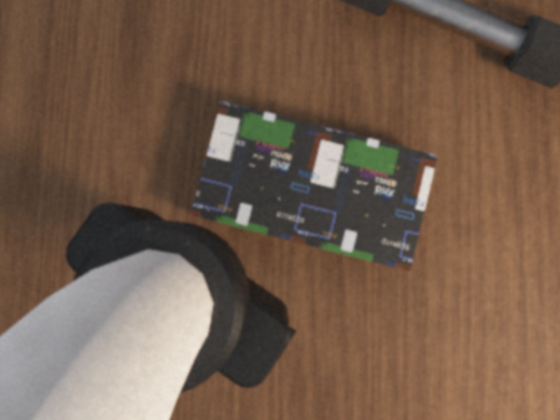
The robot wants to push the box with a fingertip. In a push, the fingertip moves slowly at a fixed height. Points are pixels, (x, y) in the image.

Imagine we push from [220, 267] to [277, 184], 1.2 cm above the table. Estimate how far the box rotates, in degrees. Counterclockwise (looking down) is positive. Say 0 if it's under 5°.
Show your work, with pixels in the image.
In the image, it goes mostly up.
The center of mass is at [312, 187].
The push's line passes left of the center of mass.
Pushing up, left of the center of mass, turns it clockwise.
Answer: -23
